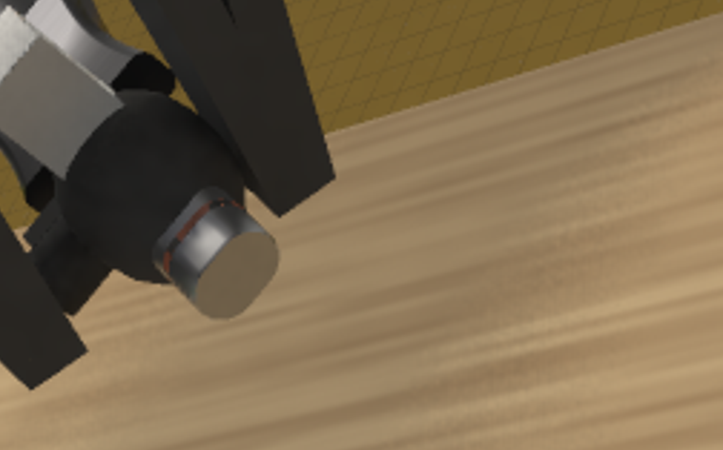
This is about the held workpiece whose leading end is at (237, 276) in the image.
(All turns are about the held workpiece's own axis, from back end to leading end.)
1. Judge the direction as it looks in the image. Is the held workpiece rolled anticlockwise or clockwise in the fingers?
Anticlockwise

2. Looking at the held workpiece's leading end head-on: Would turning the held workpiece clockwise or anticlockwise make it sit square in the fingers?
Clockwise

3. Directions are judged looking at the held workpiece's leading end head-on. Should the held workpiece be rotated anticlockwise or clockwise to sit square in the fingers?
Clockwise
